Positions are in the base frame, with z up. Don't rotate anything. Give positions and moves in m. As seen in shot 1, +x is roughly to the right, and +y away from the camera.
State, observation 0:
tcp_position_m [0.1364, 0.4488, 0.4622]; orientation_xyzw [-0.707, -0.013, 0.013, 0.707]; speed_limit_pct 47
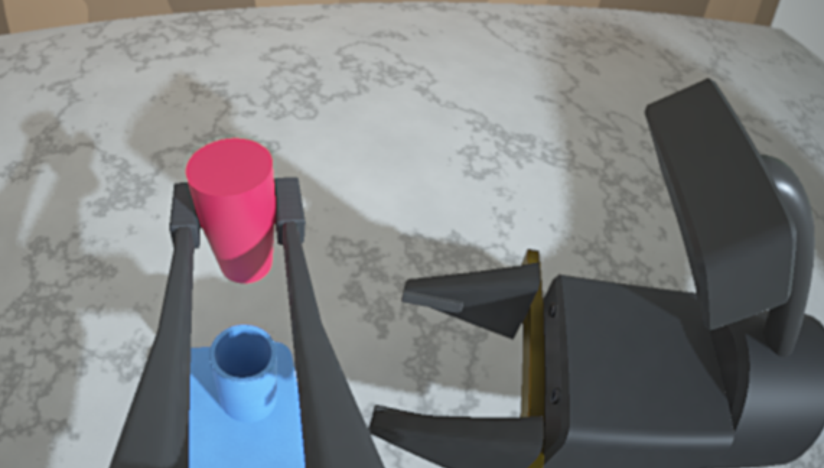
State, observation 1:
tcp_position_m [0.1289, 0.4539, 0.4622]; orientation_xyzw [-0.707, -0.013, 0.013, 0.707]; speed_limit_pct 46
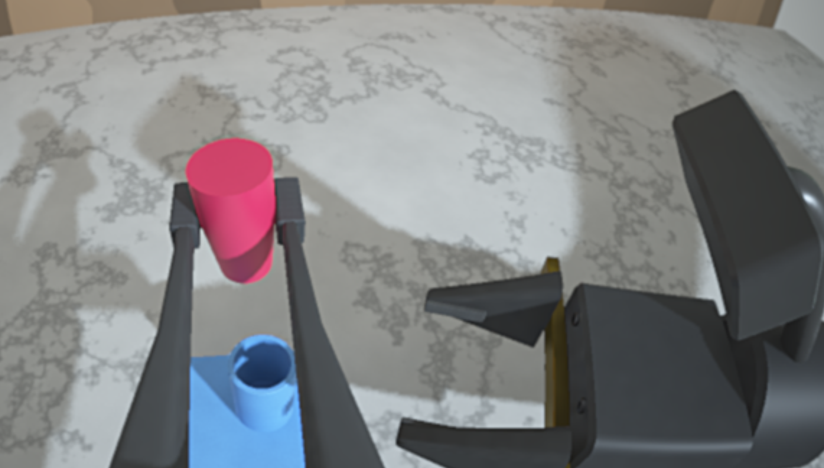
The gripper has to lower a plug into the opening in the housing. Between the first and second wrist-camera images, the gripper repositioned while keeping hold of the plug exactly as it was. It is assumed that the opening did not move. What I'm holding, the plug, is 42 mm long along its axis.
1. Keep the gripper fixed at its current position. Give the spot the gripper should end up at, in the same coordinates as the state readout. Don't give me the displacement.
[0.1289, 0.4539, 0.4622]
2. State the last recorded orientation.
[-0.707, -0.013, 0.013, 0.707]
